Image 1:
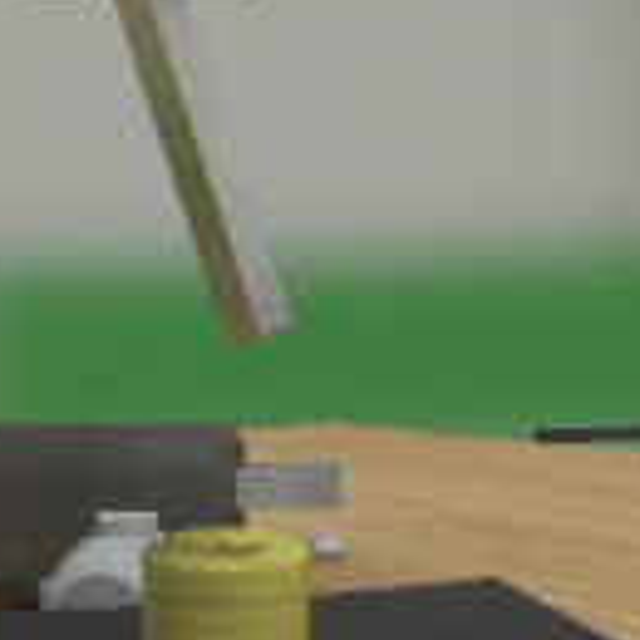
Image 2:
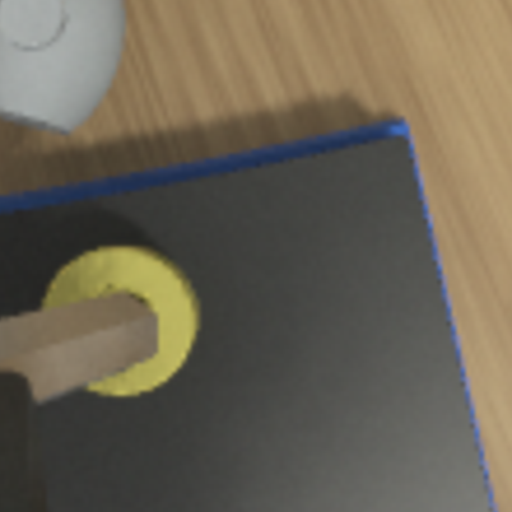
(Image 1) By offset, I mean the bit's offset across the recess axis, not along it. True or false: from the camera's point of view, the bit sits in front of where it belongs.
False
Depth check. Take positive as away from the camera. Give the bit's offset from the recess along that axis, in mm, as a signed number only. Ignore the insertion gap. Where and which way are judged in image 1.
+1.3
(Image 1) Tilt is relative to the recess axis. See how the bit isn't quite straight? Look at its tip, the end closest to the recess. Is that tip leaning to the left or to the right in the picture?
Right
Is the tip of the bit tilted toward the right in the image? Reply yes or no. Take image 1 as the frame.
yes
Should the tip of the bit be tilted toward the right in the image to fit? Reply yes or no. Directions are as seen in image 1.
no
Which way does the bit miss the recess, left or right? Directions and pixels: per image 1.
right
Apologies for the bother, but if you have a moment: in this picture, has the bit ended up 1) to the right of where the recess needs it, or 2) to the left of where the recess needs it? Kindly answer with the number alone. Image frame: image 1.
1
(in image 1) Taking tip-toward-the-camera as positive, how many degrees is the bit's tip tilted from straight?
-5 degrees
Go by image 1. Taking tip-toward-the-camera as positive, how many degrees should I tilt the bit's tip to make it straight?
5 degrees
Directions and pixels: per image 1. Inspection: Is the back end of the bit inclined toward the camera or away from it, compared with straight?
The back end is inclined 5° toward the camera.
